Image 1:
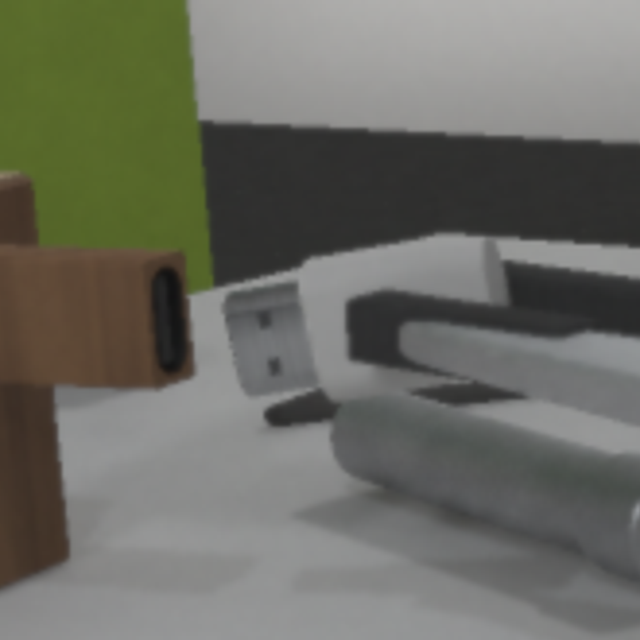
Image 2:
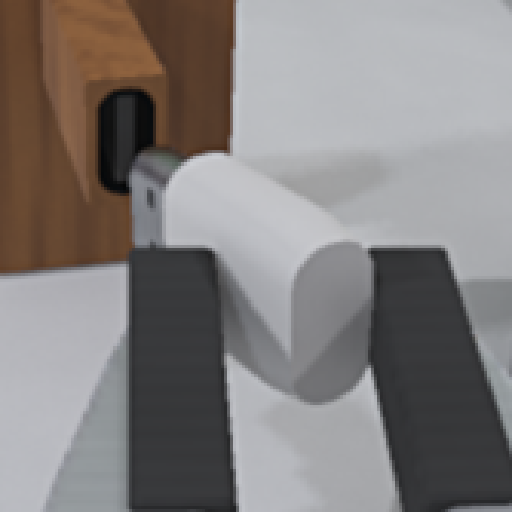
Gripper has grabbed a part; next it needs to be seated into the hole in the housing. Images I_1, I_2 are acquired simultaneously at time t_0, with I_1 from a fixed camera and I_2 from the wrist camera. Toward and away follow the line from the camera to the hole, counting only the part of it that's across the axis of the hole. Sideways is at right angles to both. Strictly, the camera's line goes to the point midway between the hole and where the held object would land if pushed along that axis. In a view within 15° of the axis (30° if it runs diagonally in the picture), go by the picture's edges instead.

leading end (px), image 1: (239, 345)
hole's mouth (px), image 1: (169, 320)
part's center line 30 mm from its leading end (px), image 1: (442, 310)
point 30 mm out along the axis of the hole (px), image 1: (352, 327)
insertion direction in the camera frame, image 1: [-0.92, -0.05, 0.40]
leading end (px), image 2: (158, 203)
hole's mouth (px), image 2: (126, 142)
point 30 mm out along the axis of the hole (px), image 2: (180, 266)
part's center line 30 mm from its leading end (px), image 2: (287, 293)
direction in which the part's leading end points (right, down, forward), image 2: [-0.43, -0.32, 0.84]
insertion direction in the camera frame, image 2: [-0.20, -0.50, 0.85]
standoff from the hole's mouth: 0.0101 m
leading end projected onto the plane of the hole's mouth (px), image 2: (141, 165)
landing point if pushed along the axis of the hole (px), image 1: (179, 342)

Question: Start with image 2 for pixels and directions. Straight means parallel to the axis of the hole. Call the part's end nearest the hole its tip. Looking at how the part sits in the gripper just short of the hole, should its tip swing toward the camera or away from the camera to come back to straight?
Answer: Its tip should swing 3° toward the camera.

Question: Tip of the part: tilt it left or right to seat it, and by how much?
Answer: Right by 17°

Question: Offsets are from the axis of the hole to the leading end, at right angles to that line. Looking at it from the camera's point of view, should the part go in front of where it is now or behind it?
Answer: front

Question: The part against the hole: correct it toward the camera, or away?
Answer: toward the camera

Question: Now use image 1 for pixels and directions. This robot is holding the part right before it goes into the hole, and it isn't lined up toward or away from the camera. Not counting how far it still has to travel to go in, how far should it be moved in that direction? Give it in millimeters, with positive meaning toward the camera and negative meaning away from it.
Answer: +2.7 mm
